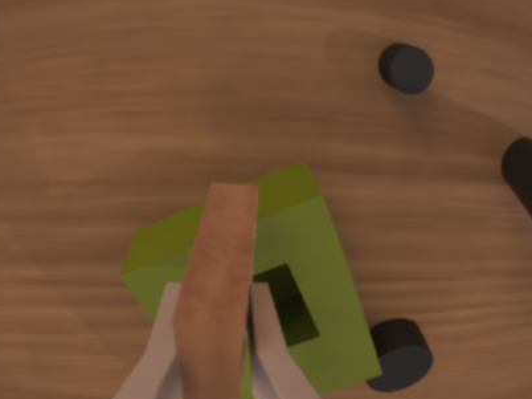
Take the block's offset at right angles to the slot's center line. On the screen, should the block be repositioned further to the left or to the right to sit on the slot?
It should be repositioned further to the right.

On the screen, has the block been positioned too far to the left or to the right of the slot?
It has been positioned too far to the left.

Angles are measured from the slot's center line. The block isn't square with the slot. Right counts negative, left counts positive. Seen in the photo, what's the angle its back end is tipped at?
7.4°

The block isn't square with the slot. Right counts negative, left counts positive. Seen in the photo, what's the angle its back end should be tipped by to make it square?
-7.4°

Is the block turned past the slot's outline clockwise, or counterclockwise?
clockwise

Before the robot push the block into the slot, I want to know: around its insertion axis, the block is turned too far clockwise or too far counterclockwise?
Too far clockwise

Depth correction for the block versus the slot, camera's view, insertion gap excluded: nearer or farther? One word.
farther

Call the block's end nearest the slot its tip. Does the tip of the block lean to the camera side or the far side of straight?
It leans to the camera side, by 3.0°.

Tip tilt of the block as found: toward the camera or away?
As found, the tip is tilted 3.0° toward the camera.

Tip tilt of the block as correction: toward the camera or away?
As correction, the tip should be tilted 3.0° away from the camera.
